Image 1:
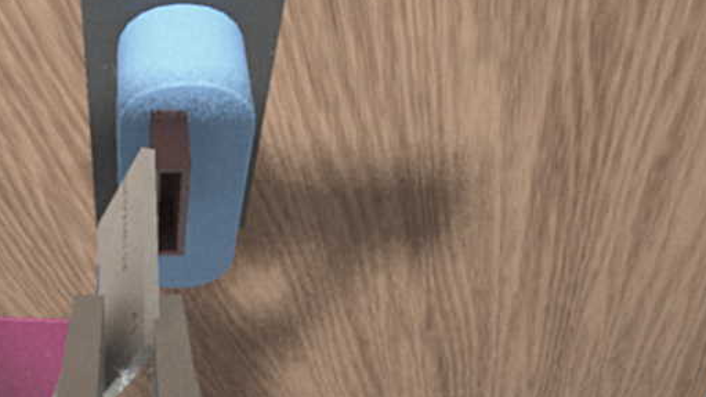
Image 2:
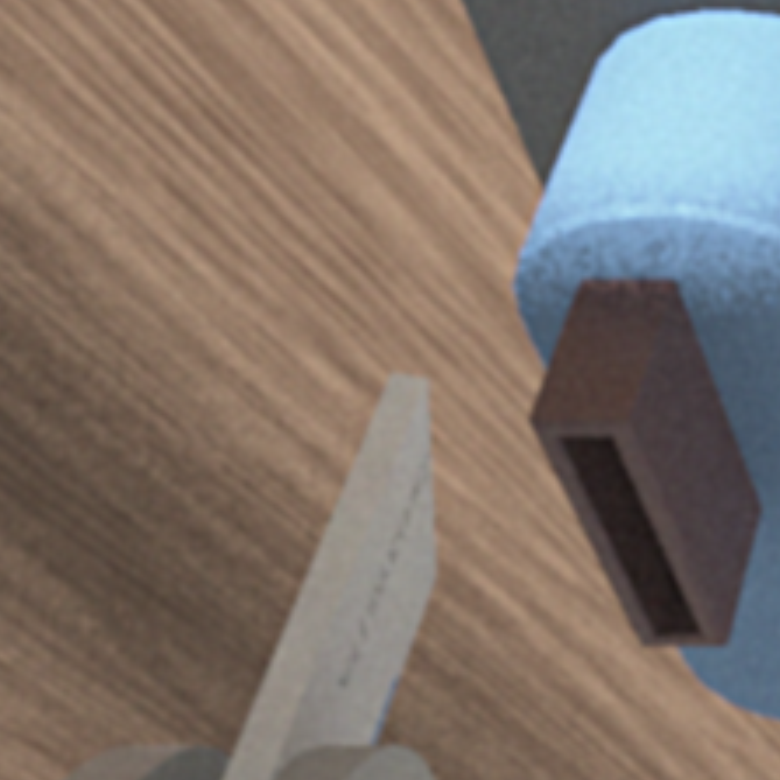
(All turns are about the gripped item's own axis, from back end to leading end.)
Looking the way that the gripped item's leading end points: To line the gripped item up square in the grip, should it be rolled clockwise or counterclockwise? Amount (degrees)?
counterclockwise, 18.3°
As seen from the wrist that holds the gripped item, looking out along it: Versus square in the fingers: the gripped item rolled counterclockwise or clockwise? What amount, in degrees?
clockwise, 18.3°
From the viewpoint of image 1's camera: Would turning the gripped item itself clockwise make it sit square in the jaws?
no
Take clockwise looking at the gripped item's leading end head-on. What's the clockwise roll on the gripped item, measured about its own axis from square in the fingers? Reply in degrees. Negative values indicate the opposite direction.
-18.3
